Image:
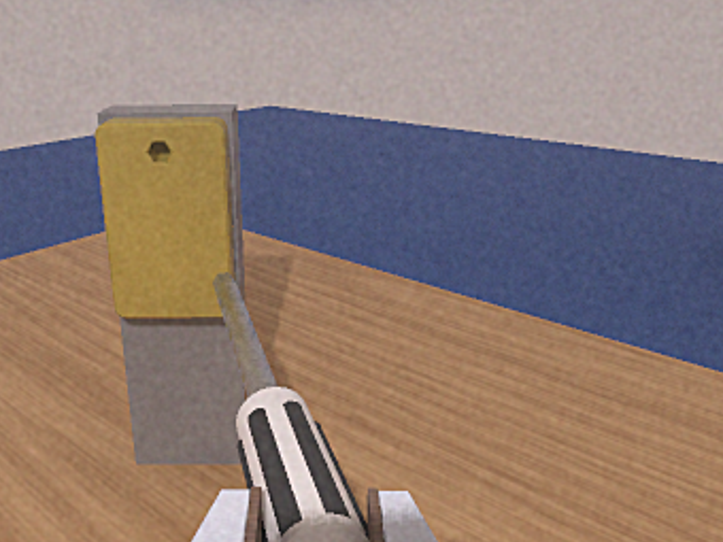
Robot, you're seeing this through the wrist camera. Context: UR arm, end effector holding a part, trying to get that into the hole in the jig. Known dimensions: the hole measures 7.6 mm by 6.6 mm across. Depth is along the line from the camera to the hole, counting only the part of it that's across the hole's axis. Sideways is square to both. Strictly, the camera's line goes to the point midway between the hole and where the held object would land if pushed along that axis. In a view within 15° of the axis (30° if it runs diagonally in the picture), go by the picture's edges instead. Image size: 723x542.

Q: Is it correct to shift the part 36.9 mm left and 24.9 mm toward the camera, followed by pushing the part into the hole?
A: No. Swing the part's rear end 10° left and 9° away from the camera, pivoting on its tip. Then make that move, and guide it straight in.
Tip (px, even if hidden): (223, 281)
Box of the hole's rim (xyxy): [147, 142, 170, 163]
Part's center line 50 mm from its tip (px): (246, 345)
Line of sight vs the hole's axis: 17°
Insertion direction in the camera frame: [0.03, -0.35, 0.93]
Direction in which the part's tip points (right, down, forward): [-0.20, -0.30, 0.93]
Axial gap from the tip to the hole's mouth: 8.4 mm
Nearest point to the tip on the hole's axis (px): (153, 158)
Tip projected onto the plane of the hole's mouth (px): (226, 271)
